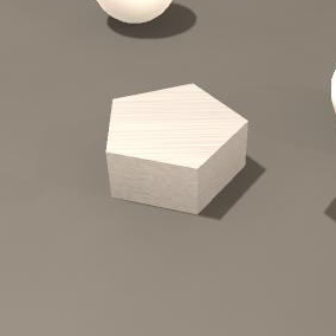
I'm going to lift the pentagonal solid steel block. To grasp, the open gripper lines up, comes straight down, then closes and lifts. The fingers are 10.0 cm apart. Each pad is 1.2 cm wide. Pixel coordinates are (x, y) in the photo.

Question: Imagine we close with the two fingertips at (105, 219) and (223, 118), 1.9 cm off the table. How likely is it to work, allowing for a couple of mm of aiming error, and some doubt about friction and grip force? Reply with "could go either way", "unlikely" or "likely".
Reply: could go either way
